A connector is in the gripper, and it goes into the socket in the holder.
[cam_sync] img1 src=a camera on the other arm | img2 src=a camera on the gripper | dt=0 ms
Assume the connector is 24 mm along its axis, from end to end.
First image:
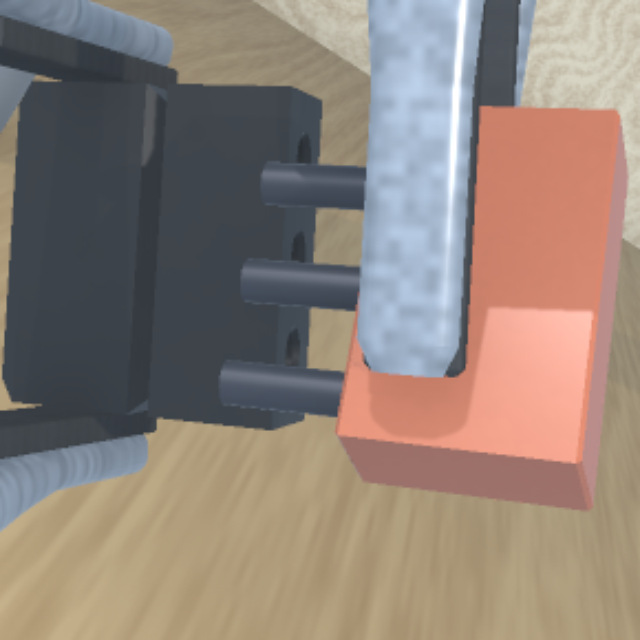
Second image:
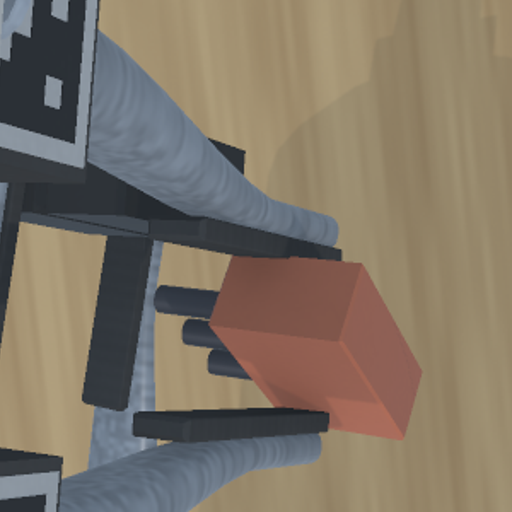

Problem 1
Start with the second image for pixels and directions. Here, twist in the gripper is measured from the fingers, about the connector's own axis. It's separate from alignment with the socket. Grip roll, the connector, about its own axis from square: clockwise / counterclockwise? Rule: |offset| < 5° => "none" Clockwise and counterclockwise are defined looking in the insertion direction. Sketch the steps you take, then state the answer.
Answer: Across its leading end, its midline runs from (184, 342) to (191, 320)
Square in the fingers, that would run from (186, 343) to (189, 319)
So it's rolled about 25° clockwise
=> clockwise
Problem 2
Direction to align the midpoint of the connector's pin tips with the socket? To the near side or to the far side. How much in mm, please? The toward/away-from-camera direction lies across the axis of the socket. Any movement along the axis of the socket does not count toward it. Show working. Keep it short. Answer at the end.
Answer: The second image: leading end at (188, 331), socket at (189, 180)
The first image: leading end at (247, 280), socket at (298, 258)
Let g be the gap along the axis, d the offset away from the second image's camera, and s the offset downward in the second image
s ≈ 17.5 mm
In the second image it looks 0.1 mm out along the axis: 0.87 g + 0.49 d - 0.03 s = 0.1
In the first image it looks 1.8 mm across the axis (down is positive): 1.0 d + 0.06 s = 1.8
Solving: g = 0.3 mm, d = 0.8 mm
=> 0.8 mm to the near side
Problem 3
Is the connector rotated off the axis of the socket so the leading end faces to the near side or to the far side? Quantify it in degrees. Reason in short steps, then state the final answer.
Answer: Leading end at (188, 331)
20 mm back along its center line: (347, 352)
If it were straight, that would be at (348, 344)
The difference has a component of 0.1 px to the far side
At about 3.49 px/mm, that's 0.1 / 3.49 = 0.0 mm
Its back end leans asin(0.0 / 20) = 0° that way
=> 0°
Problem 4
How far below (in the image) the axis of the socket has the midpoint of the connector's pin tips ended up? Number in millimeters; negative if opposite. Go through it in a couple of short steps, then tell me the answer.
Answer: Leading end at (188, 331), socket at (189, 180)
Gap along the axis ≈ 0.4 mm
Pushed straight in, it lands at (185, 331)
Its miss has a component of 150.6 px toward the bottom of the picture
Scale that way ≈ 8.59 px/mm
Offset = 150.6 / 8.59 = 17.5 mm
=> 17.5
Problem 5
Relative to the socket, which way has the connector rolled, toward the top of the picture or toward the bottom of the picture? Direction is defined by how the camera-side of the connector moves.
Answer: up
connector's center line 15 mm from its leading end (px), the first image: (459, 296)
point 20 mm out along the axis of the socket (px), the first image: (556, 275)
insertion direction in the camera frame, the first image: [-0.90, -0.05, 0.43]
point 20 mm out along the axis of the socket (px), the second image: (351, 183)
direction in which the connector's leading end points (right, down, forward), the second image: [-0.86, -0.11, 0.50]
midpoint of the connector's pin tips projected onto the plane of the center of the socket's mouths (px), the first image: (241, 280)
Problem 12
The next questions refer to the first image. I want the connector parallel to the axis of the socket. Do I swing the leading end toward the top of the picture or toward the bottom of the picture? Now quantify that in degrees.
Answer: 0°
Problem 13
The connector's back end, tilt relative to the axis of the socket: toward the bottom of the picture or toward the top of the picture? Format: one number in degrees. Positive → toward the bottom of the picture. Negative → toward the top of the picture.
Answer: 0
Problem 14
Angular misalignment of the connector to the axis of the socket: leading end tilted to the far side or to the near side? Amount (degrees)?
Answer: 2° to the far side
